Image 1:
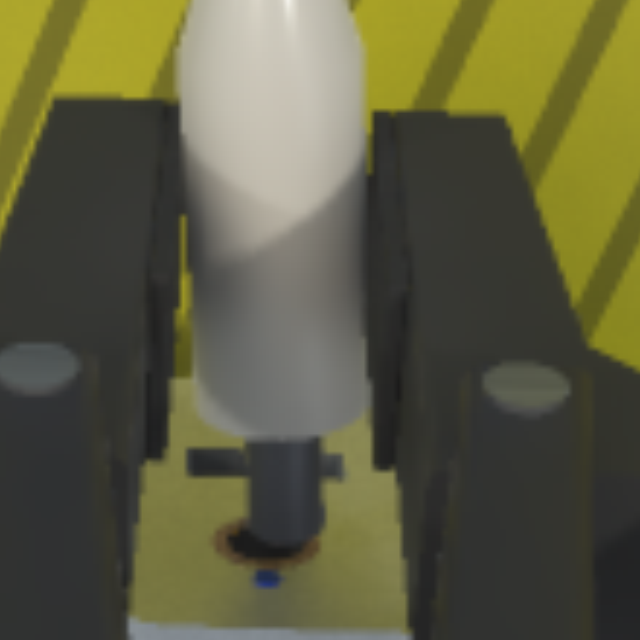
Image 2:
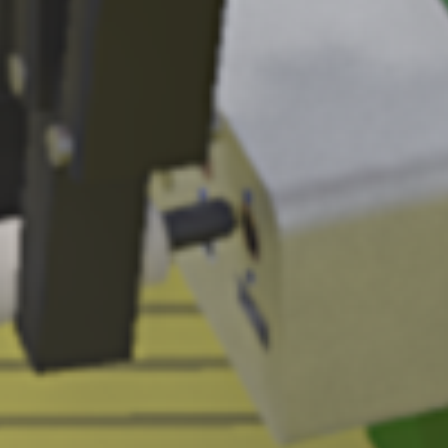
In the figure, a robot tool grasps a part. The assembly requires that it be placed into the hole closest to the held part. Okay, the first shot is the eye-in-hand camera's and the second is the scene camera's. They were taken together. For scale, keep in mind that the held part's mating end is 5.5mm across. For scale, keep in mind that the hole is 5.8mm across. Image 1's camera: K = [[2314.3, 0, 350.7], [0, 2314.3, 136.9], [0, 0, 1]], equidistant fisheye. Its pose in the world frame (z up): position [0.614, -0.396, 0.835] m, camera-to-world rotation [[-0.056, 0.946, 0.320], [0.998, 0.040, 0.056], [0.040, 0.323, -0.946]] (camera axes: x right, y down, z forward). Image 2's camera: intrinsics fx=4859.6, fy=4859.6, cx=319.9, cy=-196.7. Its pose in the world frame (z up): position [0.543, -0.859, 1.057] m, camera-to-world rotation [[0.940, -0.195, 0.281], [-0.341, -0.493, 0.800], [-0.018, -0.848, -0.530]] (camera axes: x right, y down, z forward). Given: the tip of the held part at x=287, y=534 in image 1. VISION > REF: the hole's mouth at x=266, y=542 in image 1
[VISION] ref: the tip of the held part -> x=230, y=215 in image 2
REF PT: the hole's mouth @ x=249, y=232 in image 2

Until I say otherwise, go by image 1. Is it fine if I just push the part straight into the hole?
Not yet. Swing the part's back end 4° to the right, pivoting on its tip. Move the part 0.0015 m to the left and 0.0022 m further from the camera. Then guide it straight in.
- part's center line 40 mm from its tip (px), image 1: x=268, y=3
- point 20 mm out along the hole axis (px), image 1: x=278, y=292
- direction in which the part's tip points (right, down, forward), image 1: [0.02, 0.94, 0.35]
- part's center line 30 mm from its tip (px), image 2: x=9, y=272
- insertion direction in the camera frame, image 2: [0.94, -0.19, 0.28]
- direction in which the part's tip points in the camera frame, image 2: [0.91, -0.21, 0.36]
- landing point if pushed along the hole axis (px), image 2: x=245, y=212
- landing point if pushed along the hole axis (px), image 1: x=285, y=558
